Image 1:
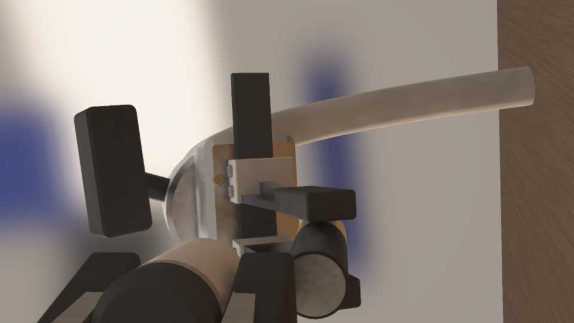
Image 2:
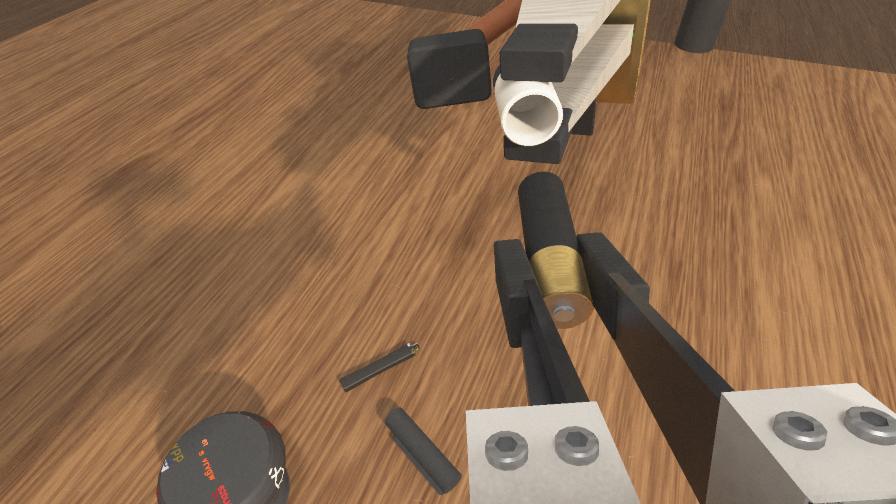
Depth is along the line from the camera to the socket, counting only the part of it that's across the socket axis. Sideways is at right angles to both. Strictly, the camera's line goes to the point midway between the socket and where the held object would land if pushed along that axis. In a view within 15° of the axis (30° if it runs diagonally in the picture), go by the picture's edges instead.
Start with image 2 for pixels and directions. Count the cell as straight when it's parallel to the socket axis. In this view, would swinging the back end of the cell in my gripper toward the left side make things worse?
Yes
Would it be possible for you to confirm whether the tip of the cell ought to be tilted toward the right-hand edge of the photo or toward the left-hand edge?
It ought to be tilted toward the left-hand edge.
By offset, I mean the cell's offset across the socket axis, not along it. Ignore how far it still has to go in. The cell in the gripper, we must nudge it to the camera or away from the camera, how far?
To the camera, 20.8 mm.
